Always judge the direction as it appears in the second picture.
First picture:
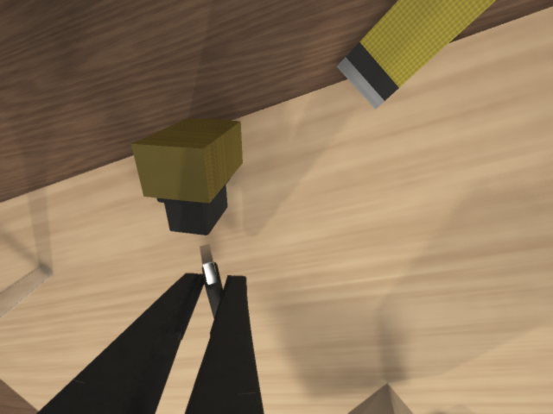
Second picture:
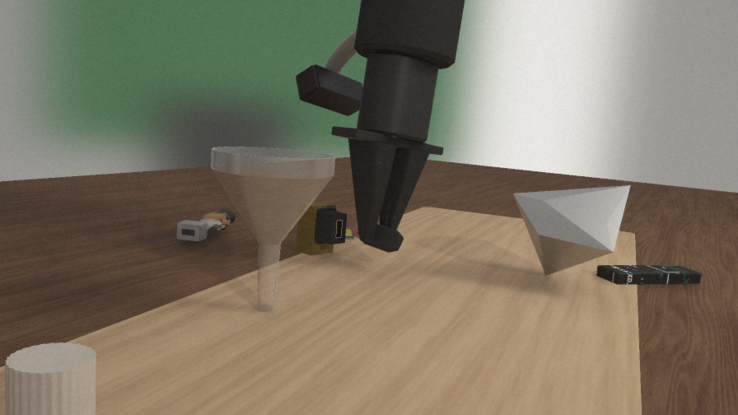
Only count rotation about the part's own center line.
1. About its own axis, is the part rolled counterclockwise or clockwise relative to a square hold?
clockwise
